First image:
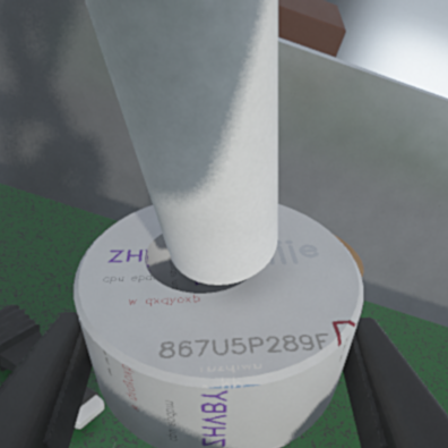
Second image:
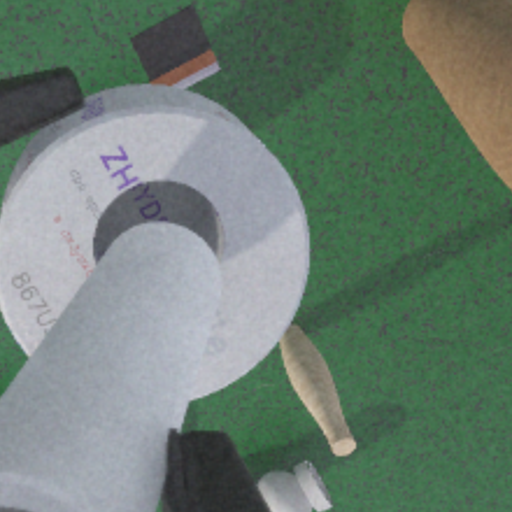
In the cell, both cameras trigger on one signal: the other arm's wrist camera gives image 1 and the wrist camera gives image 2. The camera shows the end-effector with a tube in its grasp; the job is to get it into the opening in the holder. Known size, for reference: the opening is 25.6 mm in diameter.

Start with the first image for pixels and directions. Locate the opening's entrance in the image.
x=201, y=254

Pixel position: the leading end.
x=222, y=239

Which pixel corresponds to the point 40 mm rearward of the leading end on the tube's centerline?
x=191, y=49

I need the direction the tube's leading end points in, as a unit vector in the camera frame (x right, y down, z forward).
[0.09, 0.58, 0.81]

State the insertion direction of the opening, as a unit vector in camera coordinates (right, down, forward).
[-0.03, 0.76, 0.65]

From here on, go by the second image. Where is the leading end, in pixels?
x=160, y=281

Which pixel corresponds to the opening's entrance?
x=158, y=245

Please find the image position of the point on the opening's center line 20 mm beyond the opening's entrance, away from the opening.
x=170, y=282

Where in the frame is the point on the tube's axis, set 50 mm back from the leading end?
x=100, y=401

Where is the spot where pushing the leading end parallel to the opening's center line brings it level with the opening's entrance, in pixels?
x=156, y=270

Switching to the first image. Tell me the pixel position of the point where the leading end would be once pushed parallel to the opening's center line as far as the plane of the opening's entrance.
x=222, y=261

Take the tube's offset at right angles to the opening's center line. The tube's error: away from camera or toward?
Toward the camera.

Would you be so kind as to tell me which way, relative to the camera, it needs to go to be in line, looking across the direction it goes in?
Away from the camera

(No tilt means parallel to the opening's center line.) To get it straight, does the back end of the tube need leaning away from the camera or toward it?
Away from the camera

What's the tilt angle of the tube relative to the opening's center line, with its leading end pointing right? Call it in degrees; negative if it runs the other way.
7

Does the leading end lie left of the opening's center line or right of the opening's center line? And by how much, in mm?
right, 5 mm
